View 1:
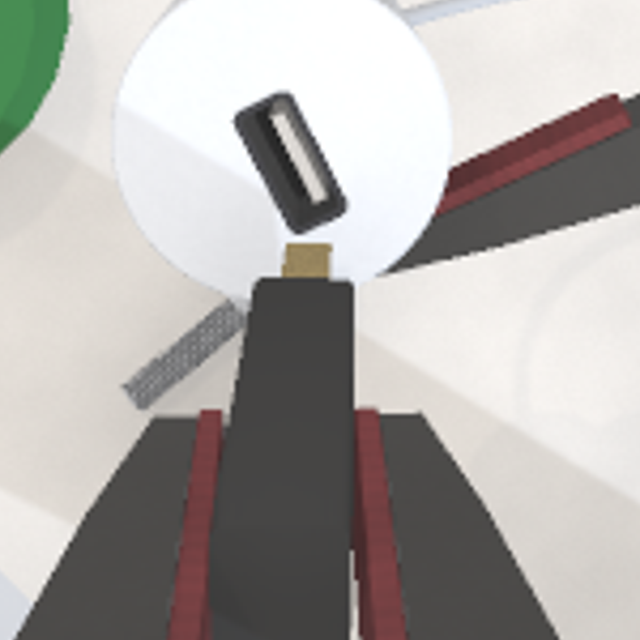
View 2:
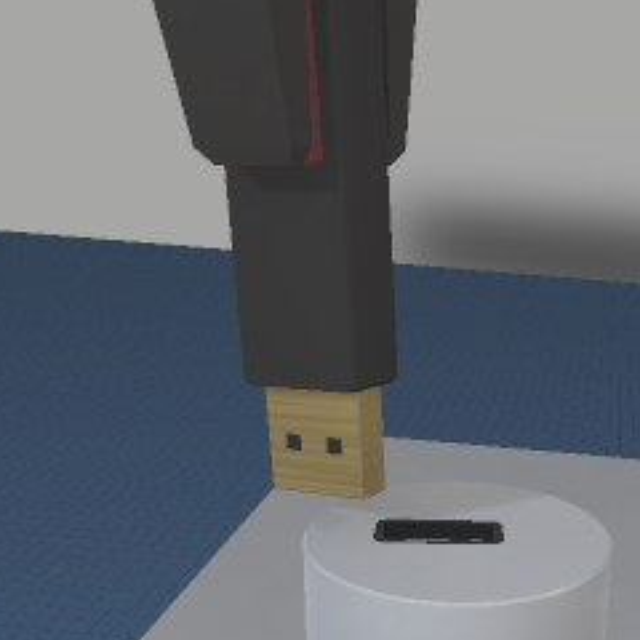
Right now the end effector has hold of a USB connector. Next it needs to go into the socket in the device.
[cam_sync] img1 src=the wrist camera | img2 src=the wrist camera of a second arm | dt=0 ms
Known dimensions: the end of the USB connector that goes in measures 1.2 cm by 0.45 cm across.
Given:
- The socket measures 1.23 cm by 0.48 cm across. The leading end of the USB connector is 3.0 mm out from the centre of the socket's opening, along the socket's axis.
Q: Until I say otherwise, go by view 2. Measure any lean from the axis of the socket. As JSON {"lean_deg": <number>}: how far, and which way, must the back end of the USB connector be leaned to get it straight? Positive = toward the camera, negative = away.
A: {"lean_deg": 4}
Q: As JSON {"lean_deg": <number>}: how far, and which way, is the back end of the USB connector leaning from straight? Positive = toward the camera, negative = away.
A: {"lean_deg": -4}
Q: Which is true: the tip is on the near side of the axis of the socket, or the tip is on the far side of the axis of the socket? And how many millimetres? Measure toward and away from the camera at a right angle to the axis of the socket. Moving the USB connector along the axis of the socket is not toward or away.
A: 5.5 mm to the far side
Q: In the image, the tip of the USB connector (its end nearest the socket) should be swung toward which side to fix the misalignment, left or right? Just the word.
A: left
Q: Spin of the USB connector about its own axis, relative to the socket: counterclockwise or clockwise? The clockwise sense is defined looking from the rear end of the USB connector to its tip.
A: Clockwise
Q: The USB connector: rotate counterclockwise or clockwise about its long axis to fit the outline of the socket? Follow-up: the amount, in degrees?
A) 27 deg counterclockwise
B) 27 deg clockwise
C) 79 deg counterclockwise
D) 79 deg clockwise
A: A
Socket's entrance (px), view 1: (291, 163)
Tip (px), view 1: (308, 299)
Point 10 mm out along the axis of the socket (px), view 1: (290, 187)
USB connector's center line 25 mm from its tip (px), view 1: (297, 415)
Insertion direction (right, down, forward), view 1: [-0.08, -0.19, 0.98]
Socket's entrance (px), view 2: (439, 531)
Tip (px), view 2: (329, 489)
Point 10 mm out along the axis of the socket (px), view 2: (441, 444)
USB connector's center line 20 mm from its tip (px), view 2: (317, 307)
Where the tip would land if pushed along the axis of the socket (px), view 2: (330, 513)
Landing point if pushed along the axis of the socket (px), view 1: (307, 290)
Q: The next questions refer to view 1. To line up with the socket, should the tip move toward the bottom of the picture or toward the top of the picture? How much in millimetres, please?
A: 13.0 mm up
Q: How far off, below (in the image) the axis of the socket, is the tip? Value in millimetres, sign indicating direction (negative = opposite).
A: 13.0
